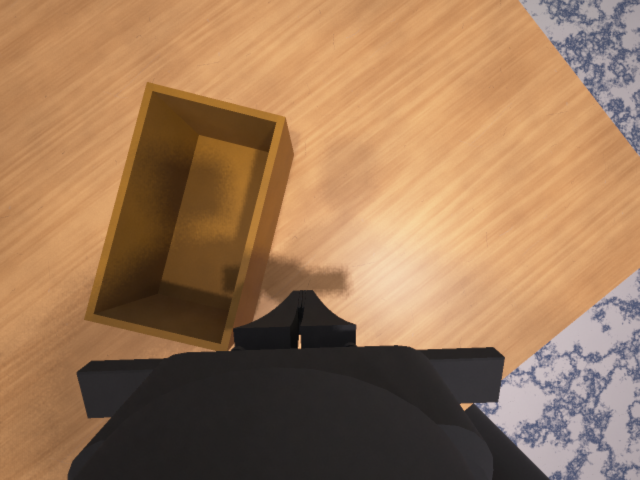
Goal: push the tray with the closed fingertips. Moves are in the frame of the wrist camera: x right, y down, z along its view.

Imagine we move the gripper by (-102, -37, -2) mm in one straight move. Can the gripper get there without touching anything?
No.
